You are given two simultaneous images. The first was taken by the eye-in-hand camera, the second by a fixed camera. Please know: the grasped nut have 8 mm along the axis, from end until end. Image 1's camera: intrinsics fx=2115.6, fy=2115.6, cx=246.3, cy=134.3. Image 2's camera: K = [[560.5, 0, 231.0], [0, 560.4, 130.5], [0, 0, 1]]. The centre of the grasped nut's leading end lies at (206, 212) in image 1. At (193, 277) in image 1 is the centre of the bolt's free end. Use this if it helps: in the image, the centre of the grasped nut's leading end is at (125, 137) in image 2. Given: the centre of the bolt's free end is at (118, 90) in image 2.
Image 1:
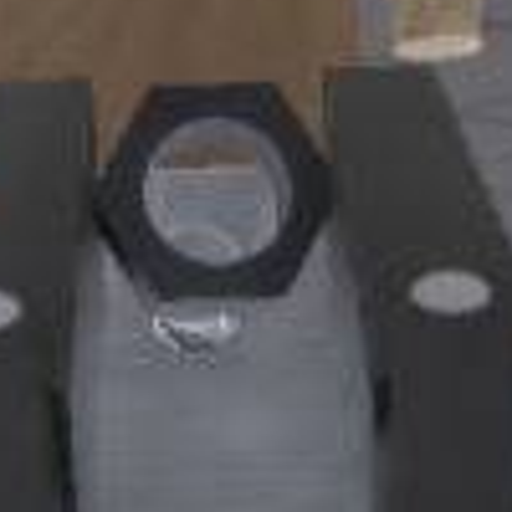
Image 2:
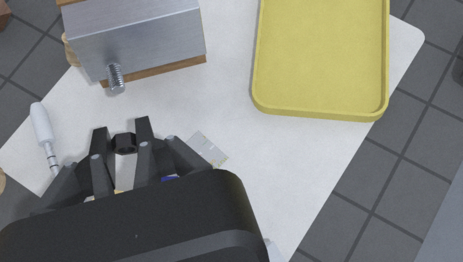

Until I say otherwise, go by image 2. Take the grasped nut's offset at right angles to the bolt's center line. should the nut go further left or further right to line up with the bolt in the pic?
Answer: further right
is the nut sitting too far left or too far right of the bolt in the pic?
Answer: too far left
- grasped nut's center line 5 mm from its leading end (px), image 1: (213, 199)
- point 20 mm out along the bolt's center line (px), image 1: (189, 241)
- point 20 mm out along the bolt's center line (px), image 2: (123, 118)
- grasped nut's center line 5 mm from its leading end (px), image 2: (126, 144)
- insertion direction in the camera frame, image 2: [-0.26, -0.89, 0.37]
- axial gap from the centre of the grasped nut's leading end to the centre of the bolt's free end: 33 mm
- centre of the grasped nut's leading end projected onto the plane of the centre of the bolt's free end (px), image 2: (115, 91)
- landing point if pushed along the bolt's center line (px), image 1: (210, 276)
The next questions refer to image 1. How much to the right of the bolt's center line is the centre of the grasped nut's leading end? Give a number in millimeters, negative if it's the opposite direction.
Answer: 2
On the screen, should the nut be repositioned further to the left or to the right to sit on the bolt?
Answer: It should be repositioned further to the left.
